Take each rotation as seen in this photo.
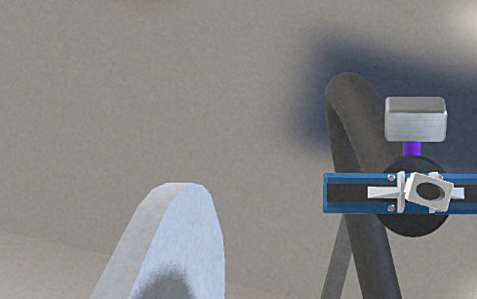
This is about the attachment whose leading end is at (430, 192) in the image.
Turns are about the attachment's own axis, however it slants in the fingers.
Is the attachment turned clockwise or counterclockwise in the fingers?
Clockwise
